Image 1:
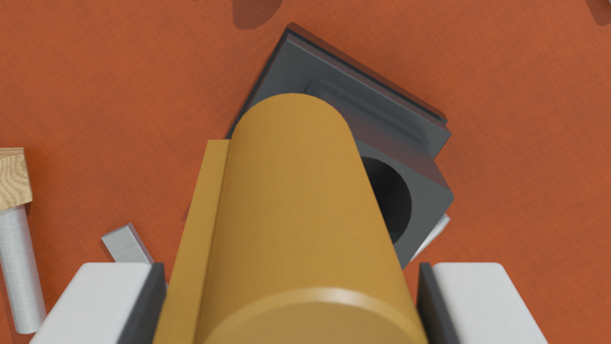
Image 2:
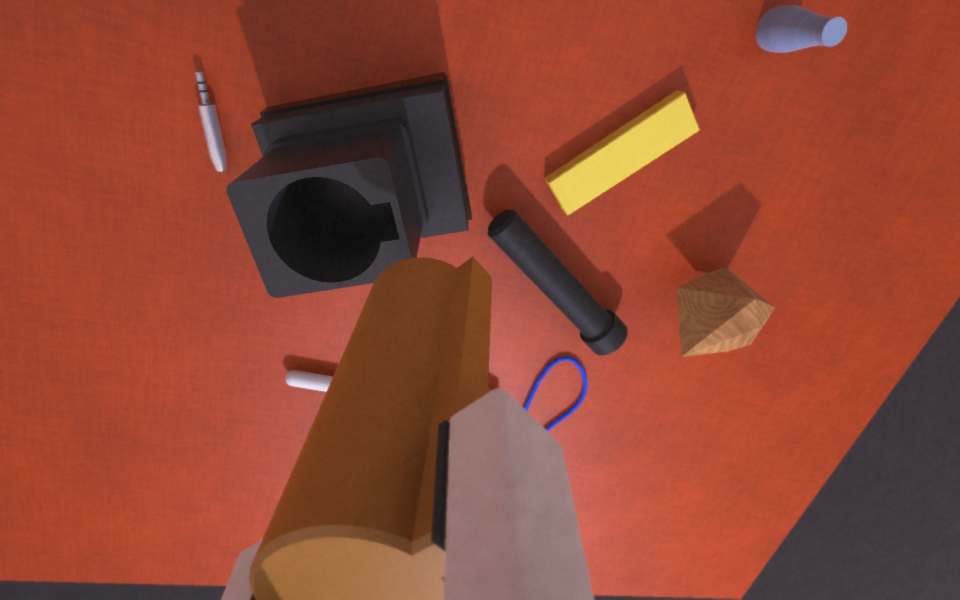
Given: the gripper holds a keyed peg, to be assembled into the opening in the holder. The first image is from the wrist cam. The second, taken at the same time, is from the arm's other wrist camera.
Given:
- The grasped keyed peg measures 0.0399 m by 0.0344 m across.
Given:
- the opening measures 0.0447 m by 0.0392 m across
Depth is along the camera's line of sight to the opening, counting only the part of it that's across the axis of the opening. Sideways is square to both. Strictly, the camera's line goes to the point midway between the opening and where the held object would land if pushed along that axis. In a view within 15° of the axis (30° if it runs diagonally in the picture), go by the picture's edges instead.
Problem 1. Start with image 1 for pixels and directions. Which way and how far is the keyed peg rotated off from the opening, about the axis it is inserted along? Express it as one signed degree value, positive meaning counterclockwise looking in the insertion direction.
+30°
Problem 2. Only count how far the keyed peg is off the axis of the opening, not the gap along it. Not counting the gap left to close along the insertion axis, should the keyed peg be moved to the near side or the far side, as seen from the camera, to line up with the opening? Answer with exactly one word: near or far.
far
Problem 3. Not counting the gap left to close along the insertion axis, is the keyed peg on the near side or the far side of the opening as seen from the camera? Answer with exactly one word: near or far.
near
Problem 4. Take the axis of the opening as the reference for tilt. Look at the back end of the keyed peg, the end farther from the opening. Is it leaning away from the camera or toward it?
Away
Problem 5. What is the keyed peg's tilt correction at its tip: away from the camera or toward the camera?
The tip needs 2° away from the camera.
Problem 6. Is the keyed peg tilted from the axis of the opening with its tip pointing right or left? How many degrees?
Left, 3°
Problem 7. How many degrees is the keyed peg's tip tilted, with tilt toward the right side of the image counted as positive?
-3°
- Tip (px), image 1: [292, 152]
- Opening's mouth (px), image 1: [355, 209]
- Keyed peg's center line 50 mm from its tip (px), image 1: [300, 242]
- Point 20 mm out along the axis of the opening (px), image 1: [360, 236]
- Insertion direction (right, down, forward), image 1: [0.00, -0.37, 0.93]
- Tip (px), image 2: [425, 306]
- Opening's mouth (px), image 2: [324, 232]
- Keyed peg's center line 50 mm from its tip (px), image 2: [398, 417]
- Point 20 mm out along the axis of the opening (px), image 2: [309, 256]
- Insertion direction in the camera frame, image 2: [-0.02, -0.50, 0.87]
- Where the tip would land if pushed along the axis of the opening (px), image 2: [431, 262]
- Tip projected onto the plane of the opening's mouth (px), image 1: [294, 119]
